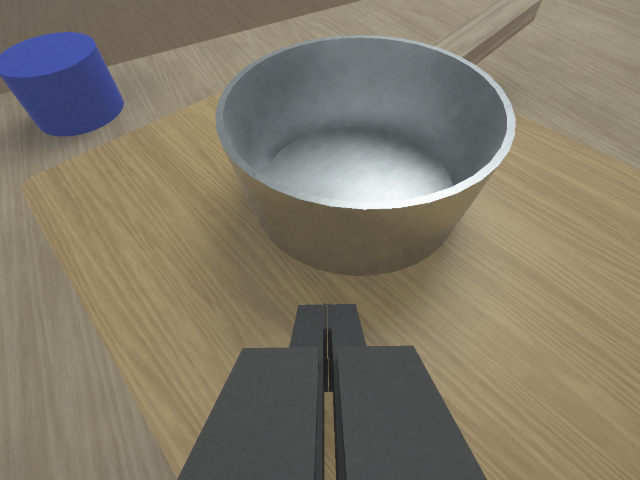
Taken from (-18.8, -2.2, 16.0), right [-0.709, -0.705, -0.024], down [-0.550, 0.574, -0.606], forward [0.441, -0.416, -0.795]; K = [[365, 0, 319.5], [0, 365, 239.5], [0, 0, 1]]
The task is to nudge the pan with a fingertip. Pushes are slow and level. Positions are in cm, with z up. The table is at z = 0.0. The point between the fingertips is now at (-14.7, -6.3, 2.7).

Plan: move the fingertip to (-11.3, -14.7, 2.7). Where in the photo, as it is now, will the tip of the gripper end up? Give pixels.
(391, 179)

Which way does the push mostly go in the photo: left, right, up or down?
up

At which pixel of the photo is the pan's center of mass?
(366, 154)

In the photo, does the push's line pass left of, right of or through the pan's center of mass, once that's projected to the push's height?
Right of it

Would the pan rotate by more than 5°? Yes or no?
Yes

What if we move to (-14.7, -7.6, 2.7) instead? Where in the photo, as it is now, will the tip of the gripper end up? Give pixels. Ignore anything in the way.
(349, 309)

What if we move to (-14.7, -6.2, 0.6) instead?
(325, 352)

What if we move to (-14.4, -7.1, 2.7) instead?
(335, 311)

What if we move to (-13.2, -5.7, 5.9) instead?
(281, 271)

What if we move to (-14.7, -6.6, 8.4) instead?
(333, 234)

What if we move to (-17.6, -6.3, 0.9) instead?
(380, 398)

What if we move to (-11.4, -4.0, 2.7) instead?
(227, 315)
